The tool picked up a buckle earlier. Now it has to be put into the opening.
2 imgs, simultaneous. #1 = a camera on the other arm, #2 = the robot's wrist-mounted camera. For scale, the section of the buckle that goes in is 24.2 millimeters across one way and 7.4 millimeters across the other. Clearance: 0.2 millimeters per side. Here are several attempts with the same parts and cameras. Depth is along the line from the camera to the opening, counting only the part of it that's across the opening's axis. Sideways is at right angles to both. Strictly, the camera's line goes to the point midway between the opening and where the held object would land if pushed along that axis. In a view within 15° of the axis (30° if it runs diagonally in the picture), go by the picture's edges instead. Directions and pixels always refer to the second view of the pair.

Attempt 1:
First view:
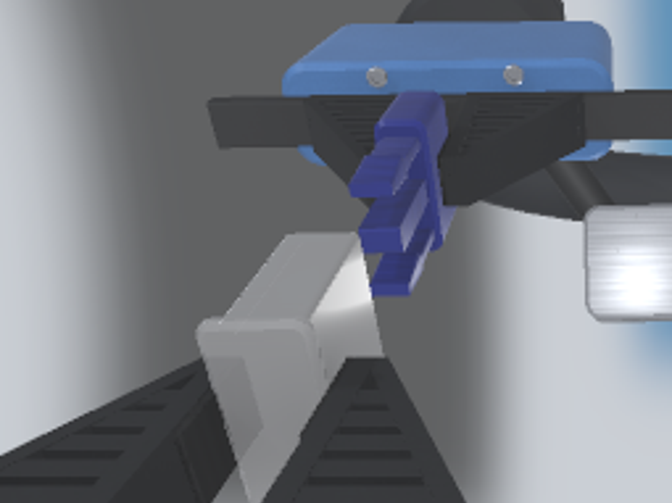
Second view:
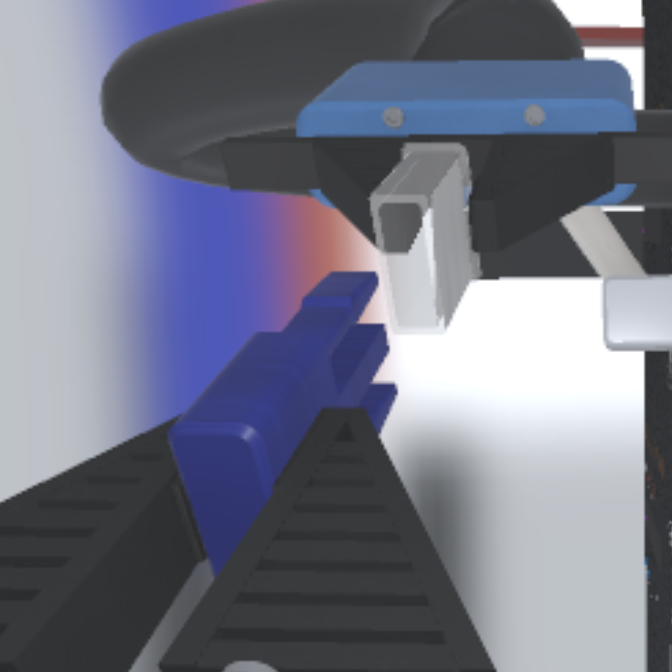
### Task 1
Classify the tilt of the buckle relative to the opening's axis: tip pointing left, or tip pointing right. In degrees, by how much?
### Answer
0 deg

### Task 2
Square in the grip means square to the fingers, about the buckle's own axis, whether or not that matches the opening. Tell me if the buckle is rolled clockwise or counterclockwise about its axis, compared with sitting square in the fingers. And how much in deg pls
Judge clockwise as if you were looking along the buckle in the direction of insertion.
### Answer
0 deg
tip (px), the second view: [365, 335]

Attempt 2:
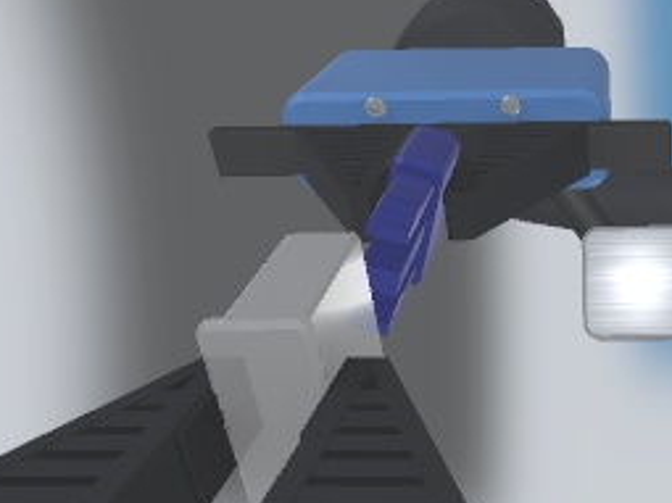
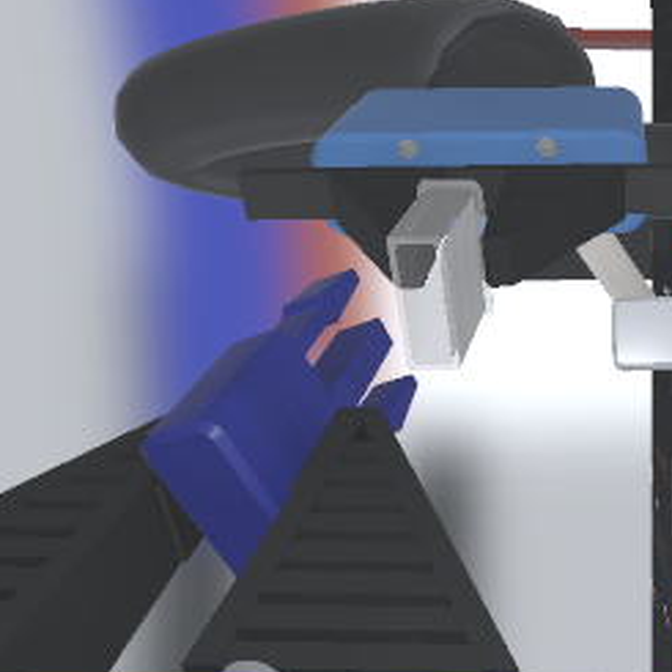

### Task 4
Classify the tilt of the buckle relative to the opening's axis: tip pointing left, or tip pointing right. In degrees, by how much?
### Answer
0 deg

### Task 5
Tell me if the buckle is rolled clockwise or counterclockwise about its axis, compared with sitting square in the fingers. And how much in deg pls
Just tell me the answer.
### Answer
19 deg counterclockwise
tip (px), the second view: [367, 335]
